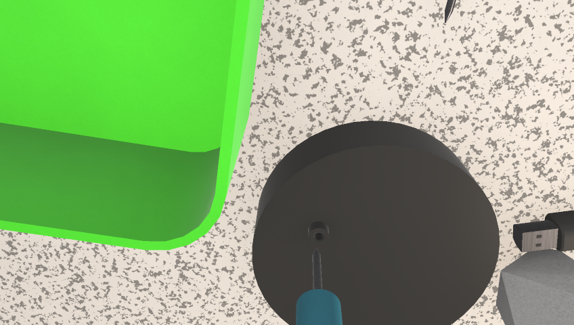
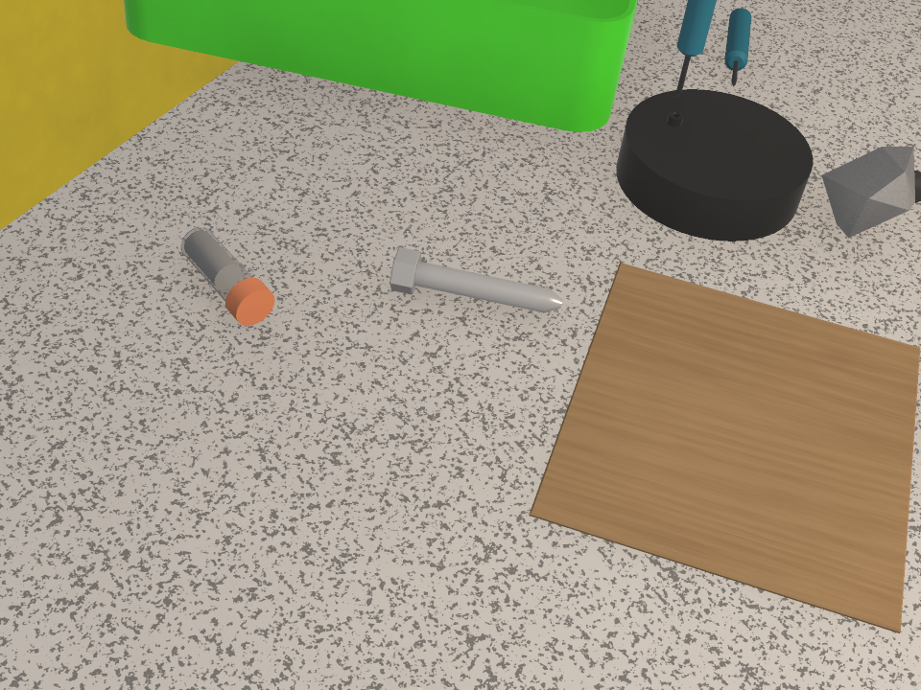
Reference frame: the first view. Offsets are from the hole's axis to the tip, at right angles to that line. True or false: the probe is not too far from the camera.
True
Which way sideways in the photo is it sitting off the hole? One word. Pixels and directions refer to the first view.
left
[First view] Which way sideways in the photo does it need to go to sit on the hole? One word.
right
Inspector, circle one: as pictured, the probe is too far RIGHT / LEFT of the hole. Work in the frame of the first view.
Left
